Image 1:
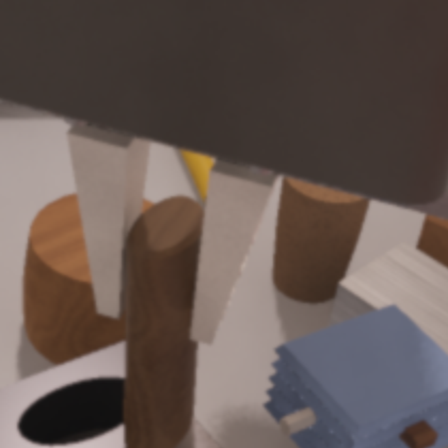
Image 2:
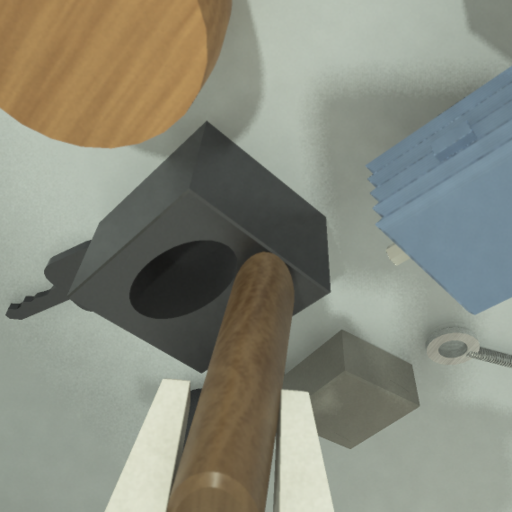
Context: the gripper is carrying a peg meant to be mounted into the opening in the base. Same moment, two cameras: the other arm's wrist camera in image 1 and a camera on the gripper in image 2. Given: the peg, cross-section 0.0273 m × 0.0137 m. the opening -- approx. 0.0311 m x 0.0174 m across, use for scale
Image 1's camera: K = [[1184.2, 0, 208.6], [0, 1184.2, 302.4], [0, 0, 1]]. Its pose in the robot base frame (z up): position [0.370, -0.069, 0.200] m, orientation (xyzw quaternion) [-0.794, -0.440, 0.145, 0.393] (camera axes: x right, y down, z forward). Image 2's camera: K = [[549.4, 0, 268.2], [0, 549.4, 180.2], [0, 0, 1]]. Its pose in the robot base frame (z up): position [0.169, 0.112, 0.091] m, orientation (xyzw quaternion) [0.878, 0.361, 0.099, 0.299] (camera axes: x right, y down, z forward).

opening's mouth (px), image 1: (82, 410)
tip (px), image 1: (159, 426)
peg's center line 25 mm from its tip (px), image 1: (163, 330)
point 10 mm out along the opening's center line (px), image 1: (84, 378)
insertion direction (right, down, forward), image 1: [-0.11, 0.75, 0.65]
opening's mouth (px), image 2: (181, 282)
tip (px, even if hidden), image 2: (262, 299)
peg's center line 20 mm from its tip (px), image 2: (247, 370)
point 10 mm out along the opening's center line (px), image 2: (173, 318)
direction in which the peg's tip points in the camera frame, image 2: [0.13, -0.47, 0.87]
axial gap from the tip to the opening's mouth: 2 mm
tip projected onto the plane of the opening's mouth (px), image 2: (263, 291)
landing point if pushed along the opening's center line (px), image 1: (158, 434)
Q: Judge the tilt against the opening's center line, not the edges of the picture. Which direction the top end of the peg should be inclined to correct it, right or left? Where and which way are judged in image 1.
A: It should be inclined to the right.
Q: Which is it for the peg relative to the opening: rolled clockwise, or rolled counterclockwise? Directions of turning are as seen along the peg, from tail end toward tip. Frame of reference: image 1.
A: counterclockwise
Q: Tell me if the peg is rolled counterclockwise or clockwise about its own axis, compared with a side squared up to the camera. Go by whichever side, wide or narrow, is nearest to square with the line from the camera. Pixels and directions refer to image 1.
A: clockwise
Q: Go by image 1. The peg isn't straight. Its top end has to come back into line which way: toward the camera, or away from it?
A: toward
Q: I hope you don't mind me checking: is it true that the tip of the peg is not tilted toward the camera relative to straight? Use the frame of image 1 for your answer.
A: No
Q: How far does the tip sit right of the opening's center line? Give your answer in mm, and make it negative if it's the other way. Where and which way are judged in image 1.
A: 17
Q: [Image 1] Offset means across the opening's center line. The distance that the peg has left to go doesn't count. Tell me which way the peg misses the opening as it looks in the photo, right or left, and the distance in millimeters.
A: Right, 17 millimeters
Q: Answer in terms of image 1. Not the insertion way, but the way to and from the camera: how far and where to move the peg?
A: 5 mm farther from the camera
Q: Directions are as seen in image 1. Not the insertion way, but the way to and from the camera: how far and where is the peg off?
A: 5 mm too close to the camera
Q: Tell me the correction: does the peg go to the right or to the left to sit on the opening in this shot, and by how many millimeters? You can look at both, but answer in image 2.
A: To the left, 18 millimeters
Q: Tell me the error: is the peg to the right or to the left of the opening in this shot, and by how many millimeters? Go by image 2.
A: To the right, 18 millimeters
